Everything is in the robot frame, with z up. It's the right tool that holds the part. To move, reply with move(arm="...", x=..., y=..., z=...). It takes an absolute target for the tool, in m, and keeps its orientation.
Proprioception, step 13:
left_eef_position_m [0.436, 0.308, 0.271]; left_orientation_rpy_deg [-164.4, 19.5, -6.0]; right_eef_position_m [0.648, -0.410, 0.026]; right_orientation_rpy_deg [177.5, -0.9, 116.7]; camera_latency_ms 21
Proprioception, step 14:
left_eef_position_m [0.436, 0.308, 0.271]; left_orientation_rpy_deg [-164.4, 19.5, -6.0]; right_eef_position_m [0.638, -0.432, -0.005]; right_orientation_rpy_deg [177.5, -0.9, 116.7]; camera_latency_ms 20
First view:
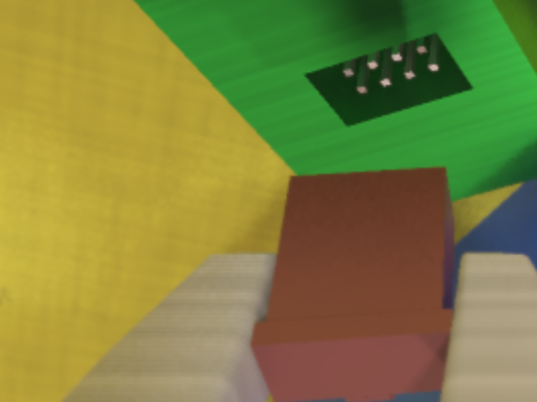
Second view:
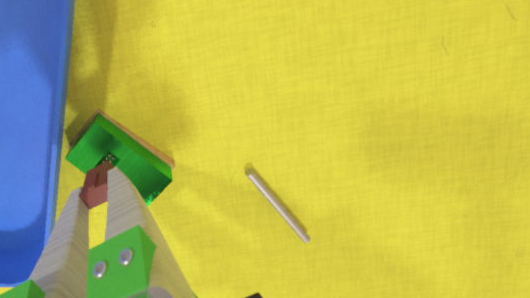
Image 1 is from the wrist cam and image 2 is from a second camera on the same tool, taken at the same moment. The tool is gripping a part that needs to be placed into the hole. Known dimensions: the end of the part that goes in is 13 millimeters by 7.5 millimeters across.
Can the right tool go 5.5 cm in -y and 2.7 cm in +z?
move(arm="right", x=0.638, y=-0.487, z=0.022)
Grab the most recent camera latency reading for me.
20 ms
